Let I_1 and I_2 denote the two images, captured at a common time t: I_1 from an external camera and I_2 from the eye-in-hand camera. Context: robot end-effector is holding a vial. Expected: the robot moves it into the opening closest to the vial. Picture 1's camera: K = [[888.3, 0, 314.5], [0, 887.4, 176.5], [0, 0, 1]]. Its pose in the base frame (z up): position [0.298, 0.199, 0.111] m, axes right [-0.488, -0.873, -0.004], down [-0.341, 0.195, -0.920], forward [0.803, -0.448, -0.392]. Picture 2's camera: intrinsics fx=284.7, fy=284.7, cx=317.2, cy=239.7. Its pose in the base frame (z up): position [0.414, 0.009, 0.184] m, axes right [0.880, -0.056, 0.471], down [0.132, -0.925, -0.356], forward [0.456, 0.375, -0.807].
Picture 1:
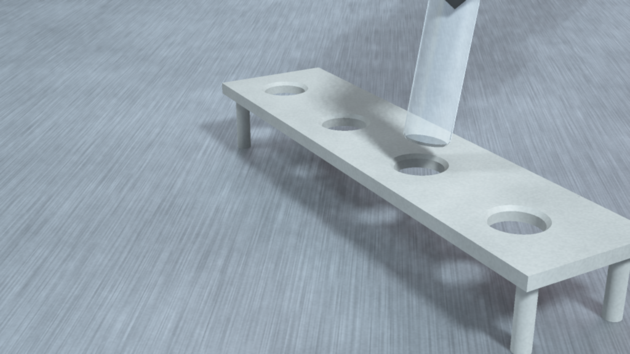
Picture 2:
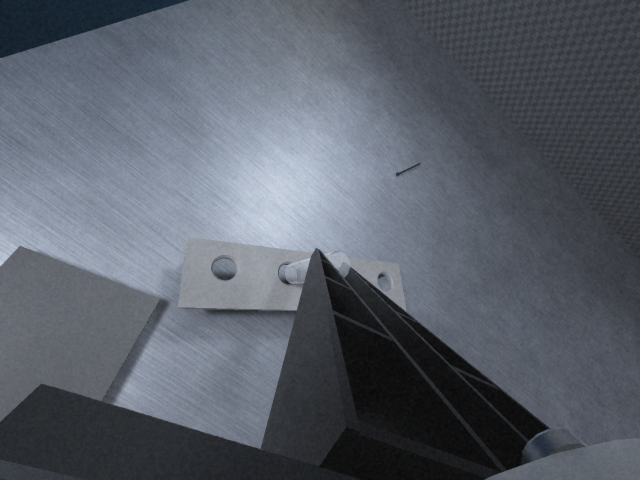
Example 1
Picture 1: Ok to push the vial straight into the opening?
No. Swing the vial's tail end 8 degrees left and 7 degrees toward the camera, pivoting on its tip. Move the vial 0.16 cm left and 0.10 cm toward the camera. Then guide it straight in.
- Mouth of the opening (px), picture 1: (419, 164)
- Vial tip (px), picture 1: (426, 140)
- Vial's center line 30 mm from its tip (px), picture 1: (447, 35)
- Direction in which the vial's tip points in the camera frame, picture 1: [-0.15, 0.94, 0.30]
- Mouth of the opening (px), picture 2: (289, 273)
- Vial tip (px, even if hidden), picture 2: (293, 273)
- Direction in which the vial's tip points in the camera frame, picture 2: [-0.48, 0.18, 0.86]
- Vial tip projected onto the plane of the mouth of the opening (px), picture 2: (289, 276)
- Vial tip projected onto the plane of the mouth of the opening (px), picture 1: (425, 163)
